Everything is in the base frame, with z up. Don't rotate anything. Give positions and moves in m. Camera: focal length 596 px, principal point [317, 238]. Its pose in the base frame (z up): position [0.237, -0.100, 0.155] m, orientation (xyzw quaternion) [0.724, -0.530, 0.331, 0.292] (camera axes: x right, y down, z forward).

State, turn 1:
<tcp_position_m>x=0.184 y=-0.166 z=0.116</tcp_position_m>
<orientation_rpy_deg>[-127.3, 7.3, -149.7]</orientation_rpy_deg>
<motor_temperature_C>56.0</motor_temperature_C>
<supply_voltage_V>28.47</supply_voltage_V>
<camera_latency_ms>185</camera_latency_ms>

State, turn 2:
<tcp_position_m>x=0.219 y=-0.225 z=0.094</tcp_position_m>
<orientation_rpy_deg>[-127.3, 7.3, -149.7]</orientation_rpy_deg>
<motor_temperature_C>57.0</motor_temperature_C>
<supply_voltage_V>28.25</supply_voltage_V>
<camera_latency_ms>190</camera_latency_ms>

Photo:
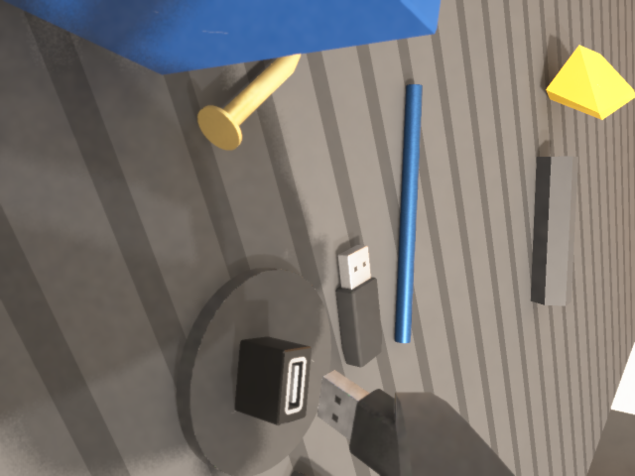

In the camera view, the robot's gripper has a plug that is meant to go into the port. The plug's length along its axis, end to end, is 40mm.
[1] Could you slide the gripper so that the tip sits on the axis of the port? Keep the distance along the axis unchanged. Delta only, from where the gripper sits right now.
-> x=-0.001 y=-0.005 z=0.000

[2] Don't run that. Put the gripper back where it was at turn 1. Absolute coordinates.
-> x=0.184 y=-0.166 z=0.116
